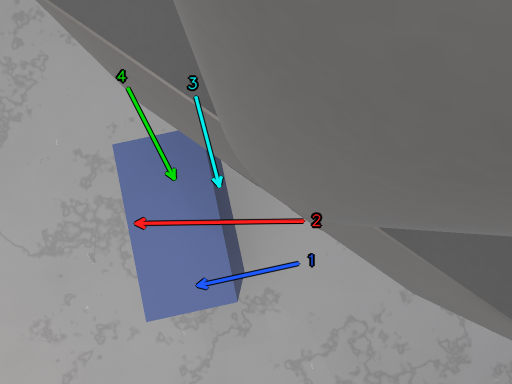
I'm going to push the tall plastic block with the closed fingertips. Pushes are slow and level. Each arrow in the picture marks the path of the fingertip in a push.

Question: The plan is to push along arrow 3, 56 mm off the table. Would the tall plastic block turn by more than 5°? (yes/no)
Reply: yes
